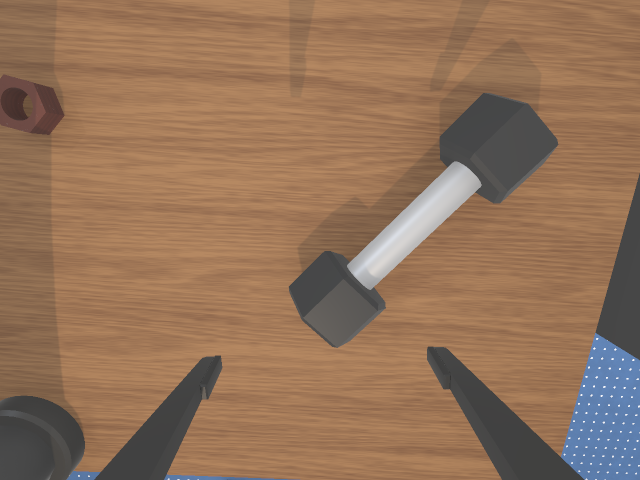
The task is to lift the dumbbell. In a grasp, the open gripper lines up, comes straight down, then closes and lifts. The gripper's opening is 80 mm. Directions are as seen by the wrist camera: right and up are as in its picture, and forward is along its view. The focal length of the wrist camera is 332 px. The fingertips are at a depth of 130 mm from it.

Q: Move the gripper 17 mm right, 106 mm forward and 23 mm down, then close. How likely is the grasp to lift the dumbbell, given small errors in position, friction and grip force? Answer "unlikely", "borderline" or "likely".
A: unlikely

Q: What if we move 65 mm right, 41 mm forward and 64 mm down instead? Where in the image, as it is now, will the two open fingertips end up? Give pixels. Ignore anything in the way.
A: [371, 456] and [527, 450]

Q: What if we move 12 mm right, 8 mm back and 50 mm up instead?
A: [248, 232] and [466, 224]
